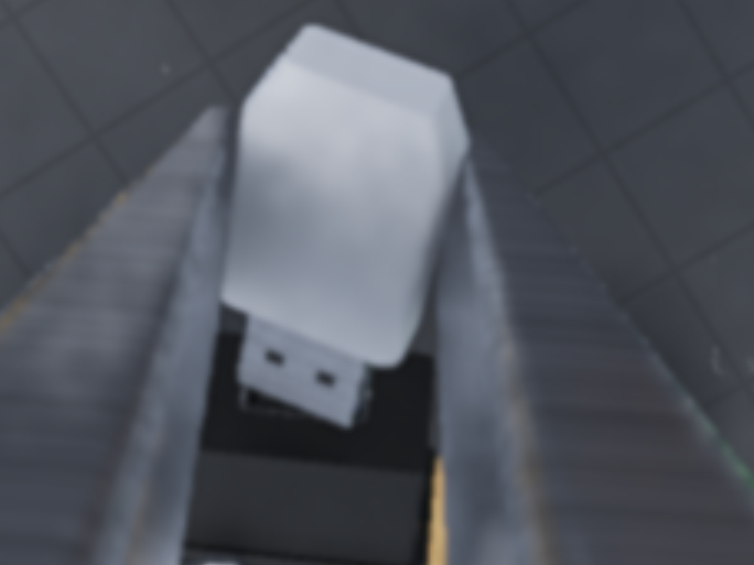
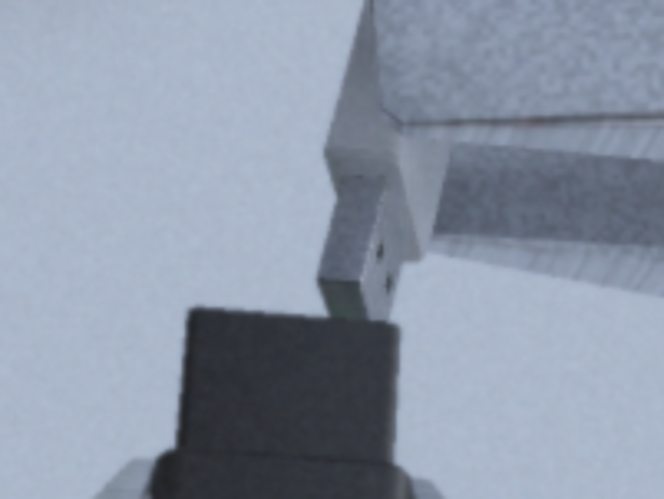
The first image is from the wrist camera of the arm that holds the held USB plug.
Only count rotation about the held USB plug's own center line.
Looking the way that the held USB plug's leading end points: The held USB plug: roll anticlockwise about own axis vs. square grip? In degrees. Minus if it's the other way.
-19

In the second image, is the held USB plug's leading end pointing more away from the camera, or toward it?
Toward

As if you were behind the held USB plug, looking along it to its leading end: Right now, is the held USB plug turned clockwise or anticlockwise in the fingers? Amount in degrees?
Clockwise, 19°

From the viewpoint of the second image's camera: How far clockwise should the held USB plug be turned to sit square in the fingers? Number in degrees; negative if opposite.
19
